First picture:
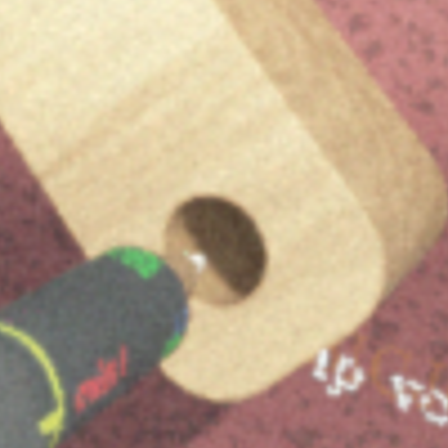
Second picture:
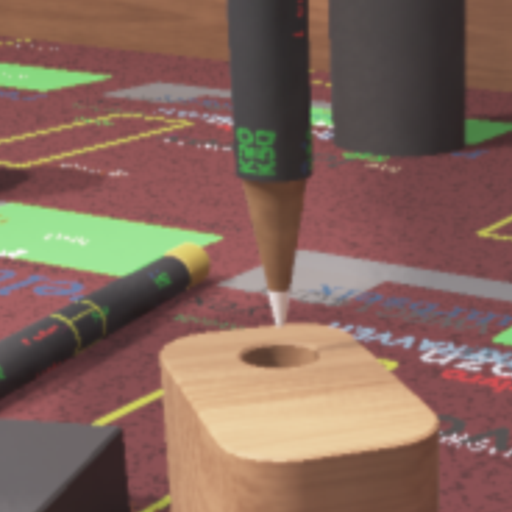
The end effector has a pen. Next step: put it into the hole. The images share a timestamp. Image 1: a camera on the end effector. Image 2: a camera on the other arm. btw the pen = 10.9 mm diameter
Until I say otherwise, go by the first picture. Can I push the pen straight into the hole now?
Yes. It's lined up and straight, so guide it straight in.

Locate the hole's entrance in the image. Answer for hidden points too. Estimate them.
(212, 251)

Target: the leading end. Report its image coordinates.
(199, 260)

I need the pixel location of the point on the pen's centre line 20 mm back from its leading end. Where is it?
(142, 298)

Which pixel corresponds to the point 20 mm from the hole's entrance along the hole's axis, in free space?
(157, 287)

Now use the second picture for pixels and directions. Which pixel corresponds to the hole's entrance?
(280, 354)

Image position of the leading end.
(280, 326)

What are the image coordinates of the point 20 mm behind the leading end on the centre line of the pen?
(275, 192)

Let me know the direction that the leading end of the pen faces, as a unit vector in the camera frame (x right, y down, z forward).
[-0.04, 0.92, 0.39]

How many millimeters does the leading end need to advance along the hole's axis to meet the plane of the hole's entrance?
4 mm

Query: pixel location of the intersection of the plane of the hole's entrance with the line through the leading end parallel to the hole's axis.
(281, 354)

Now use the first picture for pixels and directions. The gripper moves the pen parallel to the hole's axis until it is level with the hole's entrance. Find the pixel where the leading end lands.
(210, 252)
